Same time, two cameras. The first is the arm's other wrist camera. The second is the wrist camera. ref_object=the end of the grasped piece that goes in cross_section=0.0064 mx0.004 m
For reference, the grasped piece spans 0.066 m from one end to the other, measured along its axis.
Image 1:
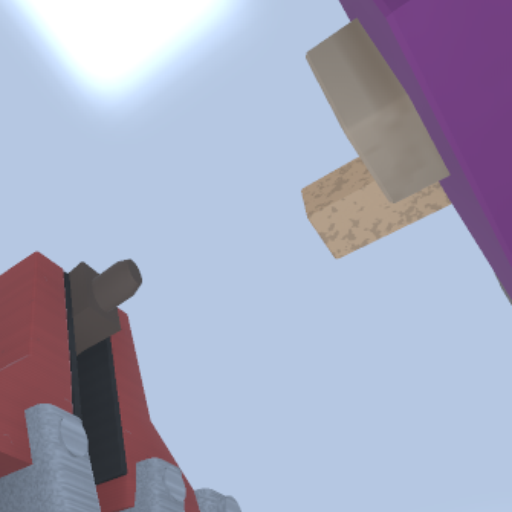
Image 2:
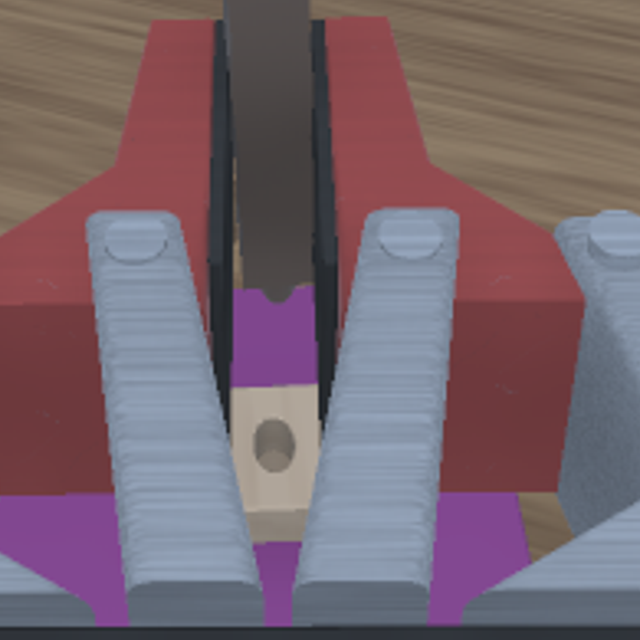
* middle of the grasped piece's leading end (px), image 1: (135, 271)
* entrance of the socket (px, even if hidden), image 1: (346, 128)
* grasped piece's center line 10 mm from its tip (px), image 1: (80, 309)
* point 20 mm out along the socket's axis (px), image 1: (192, 220)
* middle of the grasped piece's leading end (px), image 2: (276, 283)
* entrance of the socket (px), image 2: (274, 443)
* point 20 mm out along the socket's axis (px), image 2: (272, 321)
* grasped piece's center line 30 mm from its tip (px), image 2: (268, 71)
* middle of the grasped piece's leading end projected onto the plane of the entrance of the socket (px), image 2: (279, 469)
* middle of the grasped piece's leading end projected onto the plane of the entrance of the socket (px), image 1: (354, 144)
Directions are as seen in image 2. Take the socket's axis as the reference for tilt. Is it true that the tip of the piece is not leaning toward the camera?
Yes
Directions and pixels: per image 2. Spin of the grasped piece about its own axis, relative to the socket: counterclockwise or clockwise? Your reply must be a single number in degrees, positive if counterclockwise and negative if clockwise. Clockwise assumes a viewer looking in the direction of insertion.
+2
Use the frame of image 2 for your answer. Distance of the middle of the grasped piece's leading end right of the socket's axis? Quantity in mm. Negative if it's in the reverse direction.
0
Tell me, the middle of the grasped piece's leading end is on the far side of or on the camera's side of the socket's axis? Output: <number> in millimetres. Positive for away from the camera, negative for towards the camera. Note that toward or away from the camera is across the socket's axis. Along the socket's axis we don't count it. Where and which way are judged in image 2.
-3
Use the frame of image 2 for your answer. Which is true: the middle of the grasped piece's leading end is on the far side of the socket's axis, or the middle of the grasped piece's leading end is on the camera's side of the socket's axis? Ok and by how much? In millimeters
camera's side, 3 mm
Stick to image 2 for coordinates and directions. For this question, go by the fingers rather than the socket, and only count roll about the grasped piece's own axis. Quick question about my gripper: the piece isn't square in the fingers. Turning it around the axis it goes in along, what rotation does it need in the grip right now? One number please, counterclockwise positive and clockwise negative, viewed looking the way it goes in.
-5°
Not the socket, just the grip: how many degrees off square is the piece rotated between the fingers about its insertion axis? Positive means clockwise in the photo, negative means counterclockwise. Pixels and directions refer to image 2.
-5°
